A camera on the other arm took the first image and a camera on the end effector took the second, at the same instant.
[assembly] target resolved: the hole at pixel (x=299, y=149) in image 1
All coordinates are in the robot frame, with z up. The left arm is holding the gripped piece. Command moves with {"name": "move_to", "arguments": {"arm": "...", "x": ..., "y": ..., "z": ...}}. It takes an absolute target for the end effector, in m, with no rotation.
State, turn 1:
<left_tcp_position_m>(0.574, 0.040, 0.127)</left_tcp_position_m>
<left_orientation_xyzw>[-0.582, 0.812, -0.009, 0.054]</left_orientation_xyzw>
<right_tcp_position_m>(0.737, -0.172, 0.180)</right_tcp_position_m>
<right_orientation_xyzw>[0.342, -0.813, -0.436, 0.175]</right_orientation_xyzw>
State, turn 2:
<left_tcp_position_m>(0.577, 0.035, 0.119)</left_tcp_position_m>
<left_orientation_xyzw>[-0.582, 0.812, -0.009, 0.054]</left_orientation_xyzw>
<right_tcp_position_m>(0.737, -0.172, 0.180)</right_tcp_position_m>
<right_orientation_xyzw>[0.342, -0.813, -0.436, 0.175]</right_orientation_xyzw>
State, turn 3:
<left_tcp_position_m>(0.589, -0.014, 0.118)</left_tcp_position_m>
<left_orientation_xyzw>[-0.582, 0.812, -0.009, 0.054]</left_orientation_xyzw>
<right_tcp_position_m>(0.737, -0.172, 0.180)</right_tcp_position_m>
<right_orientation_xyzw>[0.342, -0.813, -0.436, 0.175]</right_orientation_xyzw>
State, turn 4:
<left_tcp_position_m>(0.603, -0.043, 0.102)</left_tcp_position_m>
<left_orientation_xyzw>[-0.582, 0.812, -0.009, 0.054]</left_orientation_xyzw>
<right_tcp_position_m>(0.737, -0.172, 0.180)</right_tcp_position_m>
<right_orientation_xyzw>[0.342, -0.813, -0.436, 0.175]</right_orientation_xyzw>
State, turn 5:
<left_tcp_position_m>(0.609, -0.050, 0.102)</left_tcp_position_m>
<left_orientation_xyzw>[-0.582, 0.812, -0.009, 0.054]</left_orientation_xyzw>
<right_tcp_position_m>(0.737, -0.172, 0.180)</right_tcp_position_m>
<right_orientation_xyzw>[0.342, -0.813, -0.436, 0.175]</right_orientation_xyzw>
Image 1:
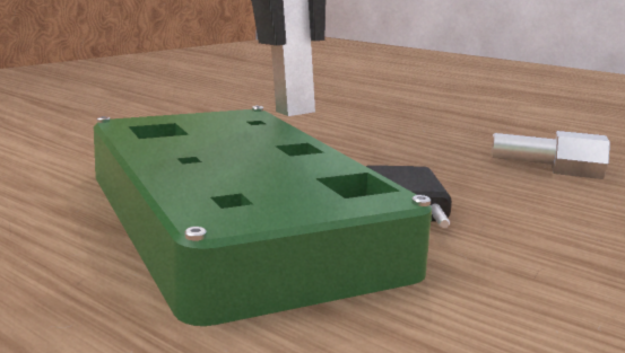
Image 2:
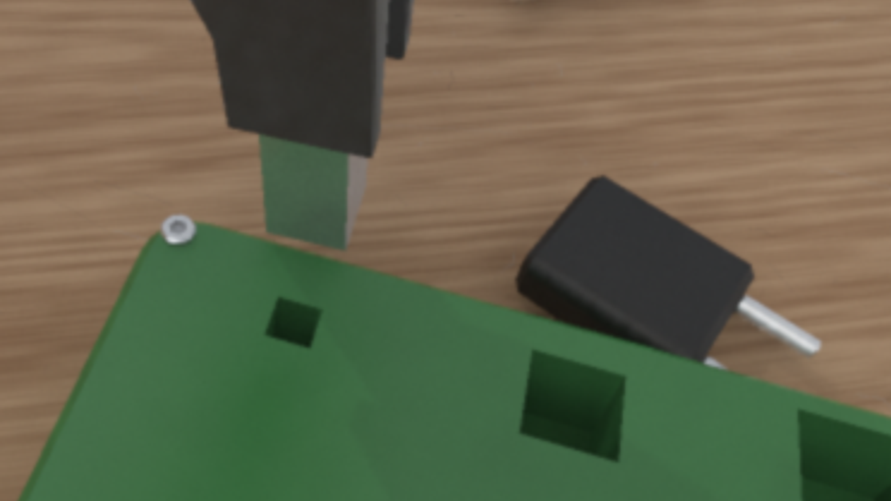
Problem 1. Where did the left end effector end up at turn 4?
(0.603, -0.043, 0.102)
